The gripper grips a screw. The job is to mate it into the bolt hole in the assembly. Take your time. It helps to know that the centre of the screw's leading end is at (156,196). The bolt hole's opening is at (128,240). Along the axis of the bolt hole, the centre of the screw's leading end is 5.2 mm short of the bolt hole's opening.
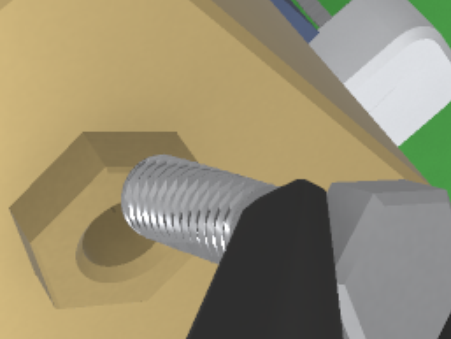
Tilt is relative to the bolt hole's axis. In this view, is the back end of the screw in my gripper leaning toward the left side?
No
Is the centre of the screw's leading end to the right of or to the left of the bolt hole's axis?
Right
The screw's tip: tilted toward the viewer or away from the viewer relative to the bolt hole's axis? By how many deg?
Away, 22 degrees
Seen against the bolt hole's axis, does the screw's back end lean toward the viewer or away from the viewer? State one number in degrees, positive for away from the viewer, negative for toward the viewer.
-22
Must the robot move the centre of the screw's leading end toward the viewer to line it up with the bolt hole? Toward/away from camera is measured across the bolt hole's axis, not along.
No
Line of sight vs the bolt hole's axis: 50 degrees
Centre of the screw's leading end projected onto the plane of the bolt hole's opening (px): (132,161)
